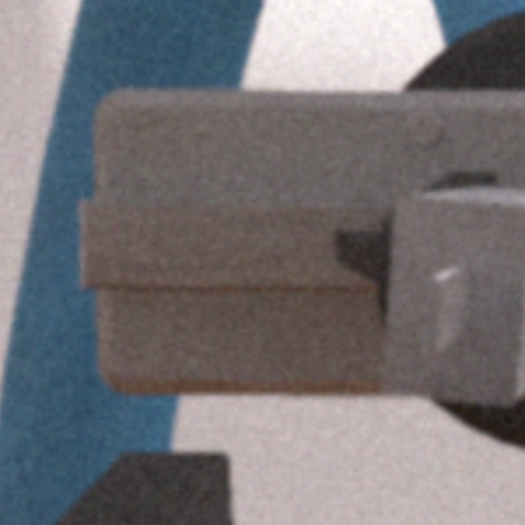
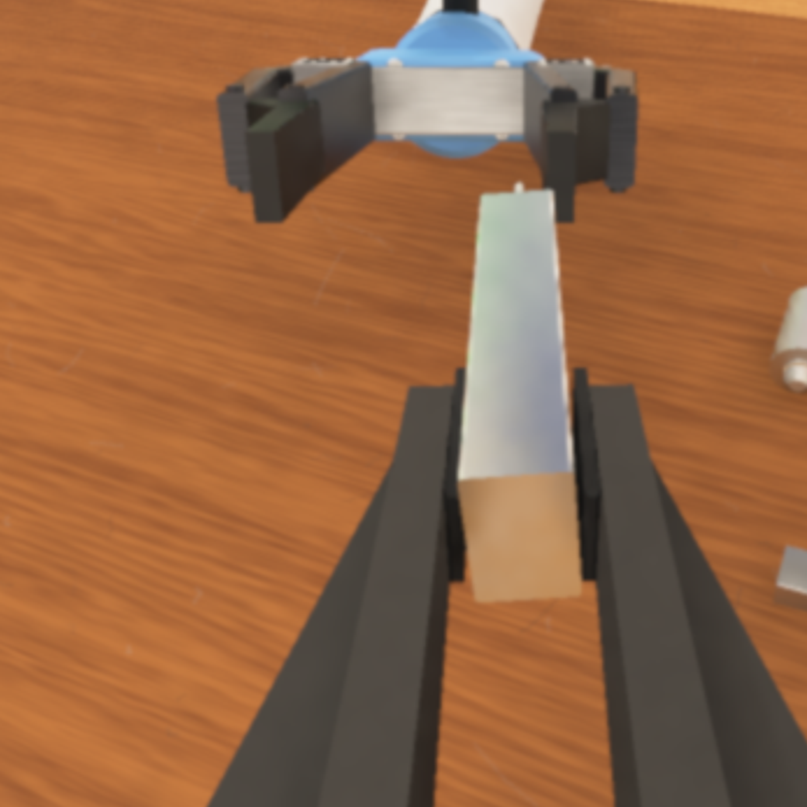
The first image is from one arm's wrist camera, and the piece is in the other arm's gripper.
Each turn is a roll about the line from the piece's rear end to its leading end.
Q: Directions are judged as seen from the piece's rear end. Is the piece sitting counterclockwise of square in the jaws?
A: Yes
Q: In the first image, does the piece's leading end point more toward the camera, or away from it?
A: Toward
